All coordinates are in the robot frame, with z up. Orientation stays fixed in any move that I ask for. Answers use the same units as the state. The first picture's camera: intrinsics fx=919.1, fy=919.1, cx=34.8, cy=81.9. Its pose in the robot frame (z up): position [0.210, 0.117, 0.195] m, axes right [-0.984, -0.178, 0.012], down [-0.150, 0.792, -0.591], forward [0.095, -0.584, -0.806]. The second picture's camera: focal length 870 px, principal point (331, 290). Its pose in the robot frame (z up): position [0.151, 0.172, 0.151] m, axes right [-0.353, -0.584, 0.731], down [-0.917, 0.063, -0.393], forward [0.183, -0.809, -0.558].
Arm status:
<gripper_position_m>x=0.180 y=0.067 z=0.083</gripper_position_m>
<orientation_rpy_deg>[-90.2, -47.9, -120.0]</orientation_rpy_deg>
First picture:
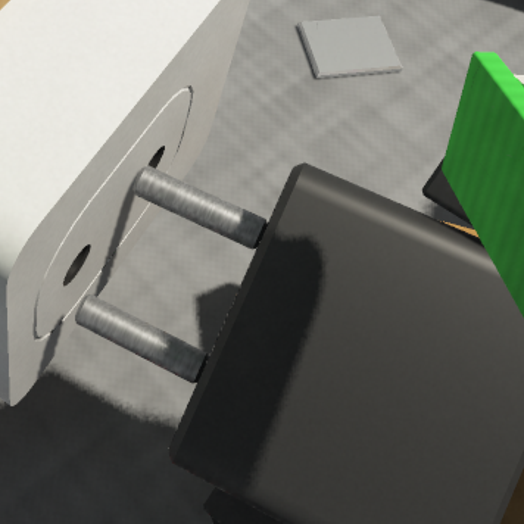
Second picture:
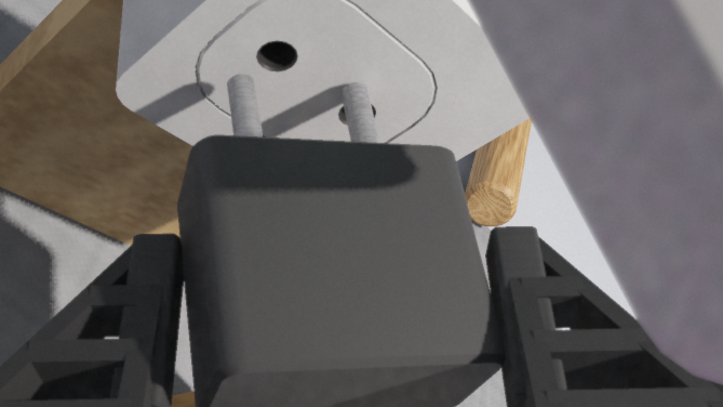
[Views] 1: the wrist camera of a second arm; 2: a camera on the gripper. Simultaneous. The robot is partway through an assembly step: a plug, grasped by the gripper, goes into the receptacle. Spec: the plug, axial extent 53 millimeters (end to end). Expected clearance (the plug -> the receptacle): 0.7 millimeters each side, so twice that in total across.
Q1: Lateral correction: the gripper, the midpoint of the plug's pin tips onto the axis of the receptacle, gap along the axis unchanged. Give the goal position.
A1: x=0.178 y=0.064 z=0.084
